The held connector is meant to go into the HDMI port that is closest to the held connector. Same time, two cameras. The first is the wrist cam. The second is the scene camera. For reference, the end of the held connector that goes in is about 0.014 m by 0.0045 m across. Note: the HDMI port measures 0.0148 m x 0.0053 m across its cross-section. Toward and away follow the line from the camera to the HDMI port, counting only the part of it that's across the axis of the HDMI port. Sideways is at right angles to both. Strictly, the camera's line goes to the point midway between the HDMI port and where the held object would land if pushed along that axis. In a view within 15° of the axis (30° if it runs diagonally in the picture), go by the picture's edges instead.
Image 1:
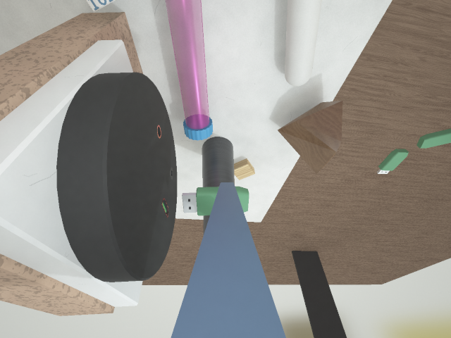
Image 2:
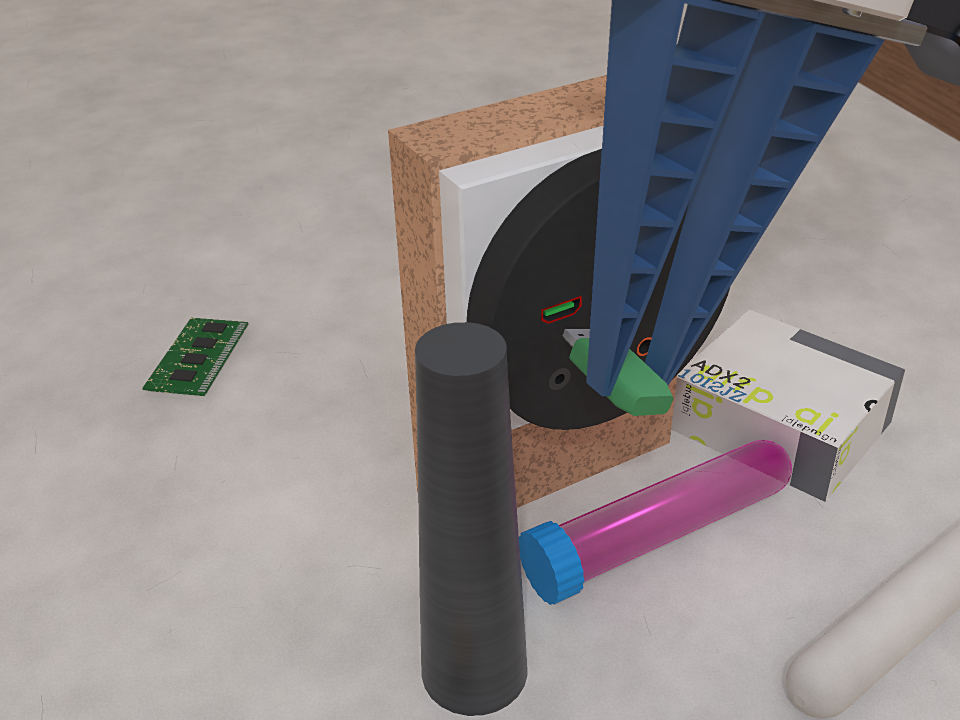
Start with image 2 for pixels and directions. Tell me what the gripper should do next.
Swing the held connector's tail end 2.4° toward the top of the picture, pivoting on its tip. Roll it 19.0° anticlockwise, as seen from its tail end. Shift the held connector 2.0 mm toward the top of the picture and 2.5 mm nearer to the camera. Then guide it straight in.
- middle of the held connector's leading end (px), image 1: [183, 202]
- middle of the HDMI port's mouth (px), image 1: [165, 207]
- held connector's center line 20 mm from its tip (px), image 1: [214, 201]
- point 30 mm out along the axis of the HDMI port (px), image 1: [212, 205]
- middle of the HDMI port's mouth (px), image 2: [561, 310]
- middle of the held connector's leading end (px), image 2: [579, 334]
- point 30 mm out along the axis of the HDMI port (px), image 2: [613, 355]
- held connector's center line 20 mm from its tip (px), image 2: [612, 366]
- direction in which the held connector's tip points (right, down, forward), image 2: [-0.46, -0.53, 0.71]
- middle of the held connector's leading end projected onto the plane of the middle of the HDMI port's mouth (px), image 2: [561, 318]
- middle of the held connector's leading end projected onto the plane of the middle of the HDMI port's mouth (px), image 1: [166, 202]
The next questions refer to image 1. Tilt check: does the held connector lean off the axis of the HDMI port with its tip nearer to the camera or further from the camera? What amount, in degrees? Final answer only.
2.4° nearer
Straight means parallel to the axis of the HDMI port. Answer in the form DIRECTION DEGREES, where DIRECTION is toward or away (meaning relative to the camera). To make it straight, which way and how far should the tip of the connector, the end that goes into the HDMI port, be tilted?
away 2.4
